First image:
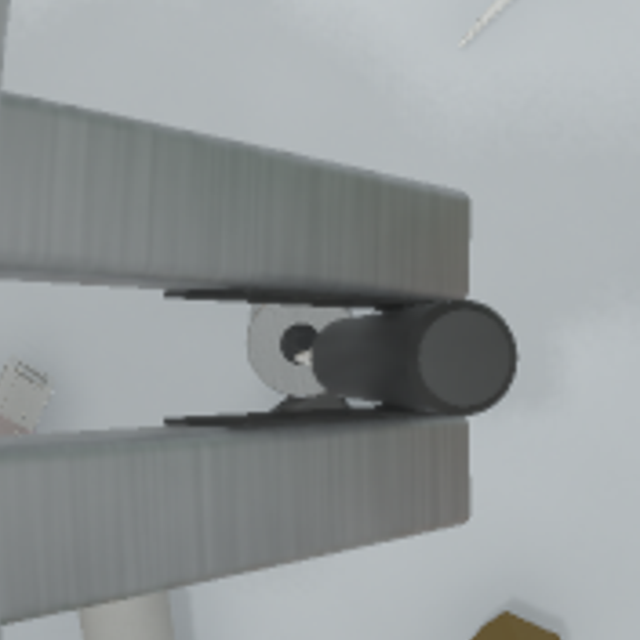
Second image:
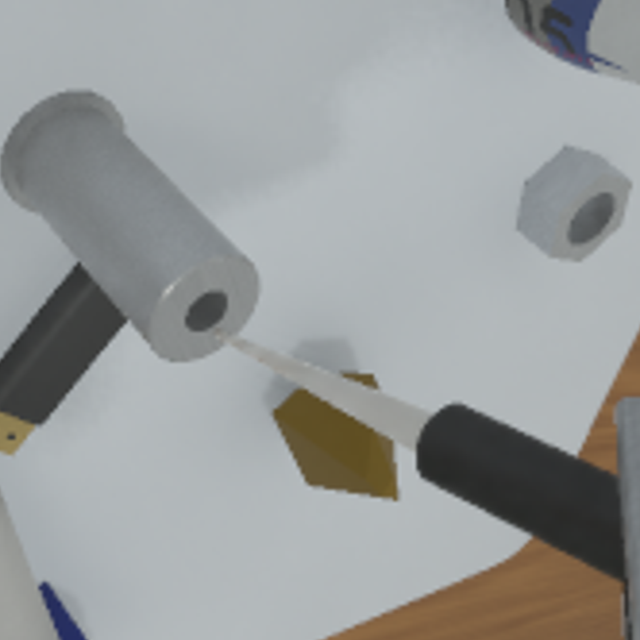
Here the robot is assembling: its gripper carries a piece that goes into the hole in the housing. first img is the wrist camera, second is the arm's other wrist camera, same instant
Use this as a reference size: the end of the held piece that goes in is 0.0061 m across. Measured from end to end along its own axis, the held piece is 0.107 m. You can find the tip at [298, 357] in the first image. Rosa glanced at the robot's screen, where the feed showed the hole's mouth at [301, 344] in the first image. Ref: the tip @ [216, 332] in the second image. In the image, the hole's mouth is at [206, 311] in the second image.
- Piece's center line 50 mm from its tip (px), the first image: [350, 357]
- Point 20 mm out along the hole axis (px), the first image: [302, 379]
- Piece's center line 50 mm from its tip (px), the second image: [455, 448]
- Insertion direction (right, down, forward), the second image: [-0.63, -0.67, 0.39]
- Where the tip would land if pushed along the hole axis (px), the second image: [204, 319]
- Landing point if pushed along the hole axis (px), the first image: [298, 352]

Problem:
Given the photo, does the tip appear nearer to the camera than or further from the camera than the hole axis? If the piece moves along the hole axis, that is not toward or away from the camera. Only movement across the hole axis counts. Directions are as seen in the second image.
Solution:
Further

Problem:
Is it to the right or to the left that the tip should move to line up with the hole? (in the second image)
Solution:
Right

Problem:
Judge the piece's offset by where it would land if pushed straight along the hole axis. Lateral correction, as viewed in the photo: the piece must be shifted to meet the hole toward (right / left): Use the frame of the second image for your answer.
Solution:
Right

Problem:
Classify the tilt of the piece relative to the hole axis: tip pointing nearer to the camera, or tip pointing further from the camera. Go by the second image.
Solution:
Further

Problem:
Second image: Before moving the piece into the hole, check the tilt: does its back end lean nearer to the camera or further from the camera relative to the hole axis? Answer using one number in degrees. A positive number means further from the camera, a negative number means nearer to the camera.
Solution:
-12.4

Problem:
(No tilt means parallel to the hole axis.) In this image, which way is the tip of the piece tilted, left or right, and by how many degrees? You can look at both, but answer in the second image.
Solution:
Left, 14.5 degrees

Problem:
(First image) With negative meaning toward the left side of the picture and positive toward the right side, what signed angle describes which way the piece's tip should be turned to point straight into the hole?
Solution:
+8.3°

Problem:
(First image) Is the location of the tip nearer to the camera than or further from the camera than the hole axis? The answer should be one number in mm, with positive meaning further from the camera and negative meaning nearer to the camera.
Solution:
1.4

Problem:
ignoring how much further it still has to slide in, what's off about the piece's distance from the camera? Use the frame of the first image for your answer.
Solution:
it's too far
